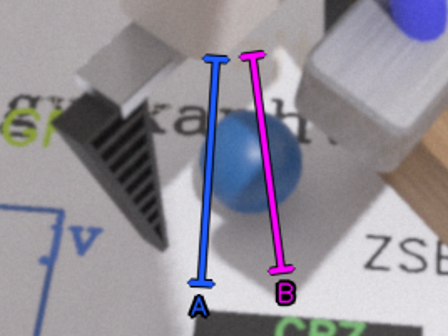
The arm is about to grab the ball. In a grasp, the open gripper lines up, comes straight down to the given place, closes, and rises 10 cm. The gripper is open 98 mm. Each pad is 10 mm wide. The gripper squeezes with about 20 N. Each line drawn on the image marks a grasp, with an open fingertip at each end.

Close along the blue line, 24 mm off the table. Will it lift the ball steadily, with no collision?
No
